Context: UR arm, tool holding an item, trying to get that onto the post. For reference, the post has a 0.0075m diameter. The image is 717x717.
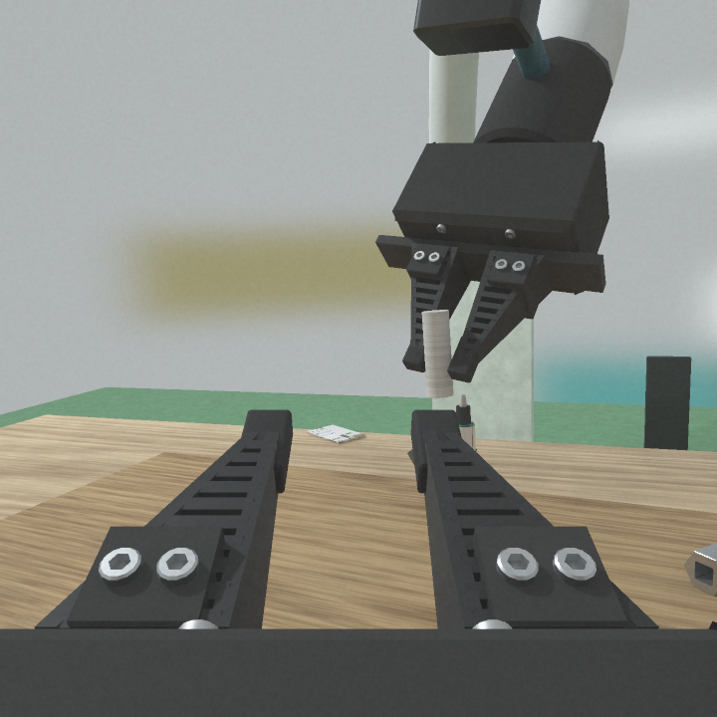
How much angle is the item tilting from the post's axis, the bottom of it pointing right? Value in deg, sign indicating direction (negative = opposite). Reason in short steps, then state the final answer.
Bottom at [440, 395]
30 mm back along its center line: [436, 330]
If it were straight, that would be at [438, 329]
The difference has a component of 2.6 px left
At about 2.25 px/mm, that's 2.6 / 2.25 = 1.2 mm
Its tail end leans asin(1.2 / 30) = 2° that way, so its bottom points right
Answer: 2
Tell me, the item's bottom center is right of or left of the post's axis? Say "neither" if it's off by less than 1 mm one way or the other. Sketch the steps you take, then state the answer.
Bottom at [440, 395], post at [463, 394]
Gap along the axis ≈ 4.0 mm
Pushed straight on, it lands at [440, 403]
Its miss has a component of 22.6 px left
Scale that way ≈ 2.14 px/mm
Offset = 22.6 / 2.14 = 10.6 mm
Answer: Left
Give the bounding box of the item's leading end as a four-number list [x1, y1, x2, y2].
[427, 392, 453, 398]
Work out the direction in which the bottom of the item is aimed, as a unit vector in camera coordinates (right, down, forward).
[0.08, 0.99, 0.14]
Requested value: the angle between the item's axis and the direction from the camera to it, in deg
78 deg
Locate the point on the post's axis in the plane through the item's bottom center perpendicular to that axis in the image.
[462, 386]
